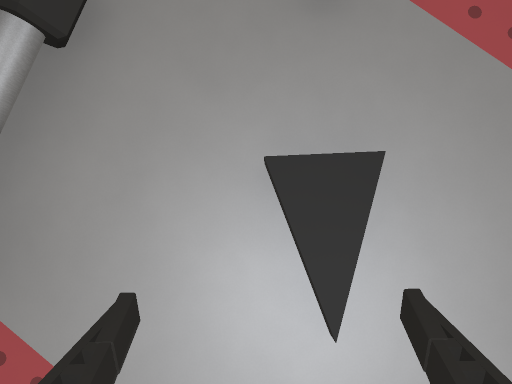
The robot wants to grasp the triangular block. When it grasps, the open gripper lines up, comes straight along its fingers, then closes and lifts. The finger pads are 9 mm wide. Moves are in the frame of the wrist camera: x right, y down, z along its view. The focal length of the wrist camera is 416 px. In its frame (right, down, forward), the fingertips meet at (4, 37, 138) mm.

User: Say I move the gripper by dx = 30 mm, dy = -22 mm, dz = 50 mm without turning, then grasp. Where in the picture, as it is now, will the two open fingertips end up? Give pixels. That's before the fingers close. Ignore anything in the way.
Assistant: (235, 227) and (428, 224)

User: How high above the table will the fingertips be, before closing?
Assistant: 18 mm

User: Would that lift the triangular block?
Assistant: No

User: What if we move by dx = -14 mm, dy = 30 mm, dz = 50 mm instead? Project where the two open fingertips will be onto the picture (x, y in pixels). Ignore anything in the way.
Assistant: (139, 343) and (331, 341)

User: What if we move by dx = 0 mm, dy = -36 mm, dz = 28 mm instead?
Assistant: (158, 197) and (376, 193)
